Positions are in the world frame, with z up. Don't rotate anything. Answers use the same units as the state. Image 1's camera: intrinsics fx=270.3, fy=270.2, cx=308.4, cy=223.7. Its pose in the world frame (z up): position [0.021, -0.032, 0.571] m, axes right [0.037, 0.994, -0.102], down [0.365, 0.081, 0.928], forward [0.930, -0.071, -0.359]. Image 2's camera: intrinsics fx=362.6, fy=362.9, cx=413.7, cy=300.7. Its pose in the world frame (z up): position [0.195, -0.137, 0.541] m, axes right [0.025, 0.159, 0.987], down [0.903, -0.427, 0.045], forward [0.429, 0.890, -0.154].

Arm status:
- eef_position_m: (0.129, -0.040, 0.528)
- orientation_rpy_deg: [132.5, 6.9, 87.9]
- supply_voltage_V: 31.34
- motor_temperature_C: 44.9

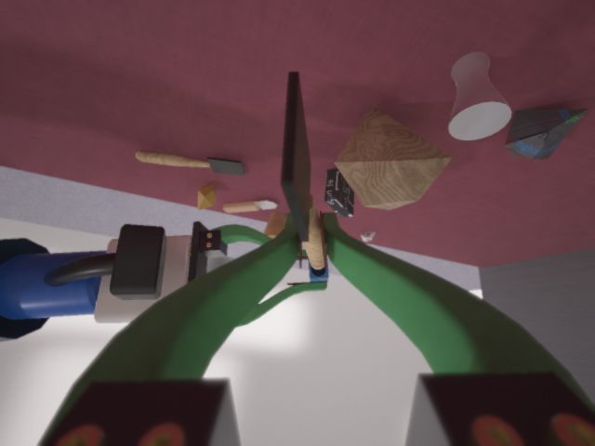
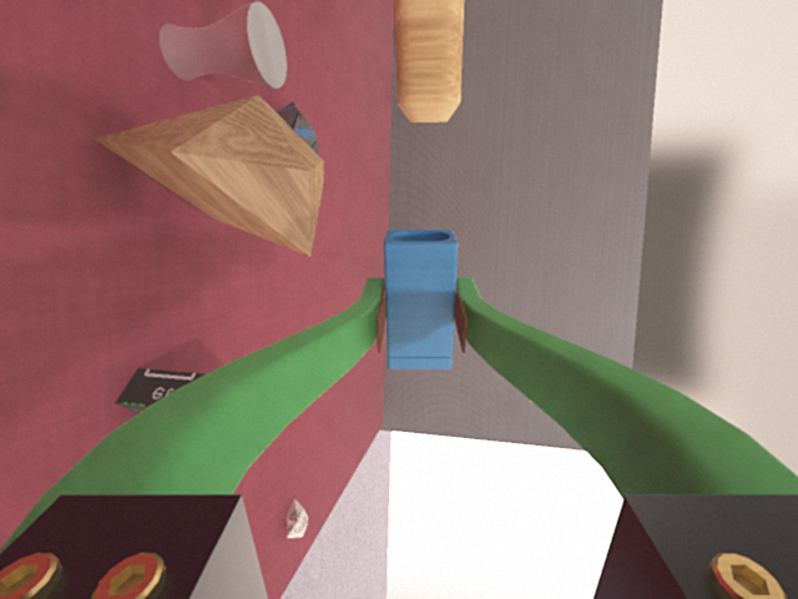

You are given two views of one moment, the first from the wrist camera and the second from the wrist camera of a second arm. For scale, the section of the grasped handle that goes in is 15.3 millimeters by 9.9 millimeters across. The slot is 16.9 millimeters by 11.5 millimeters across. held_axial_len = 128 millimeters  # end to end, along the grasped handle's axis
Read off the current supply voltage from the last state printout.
31.34 V
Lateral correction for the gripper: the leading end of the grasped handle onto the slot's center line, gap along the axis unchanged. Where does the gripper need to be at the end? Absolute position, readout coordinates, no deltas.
(0.129, -0.040, 0.526)
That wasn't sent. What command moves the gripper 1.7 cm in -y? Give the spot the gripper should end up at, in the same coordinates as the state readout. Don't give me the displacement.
(0.129, -0.057, 0.528)
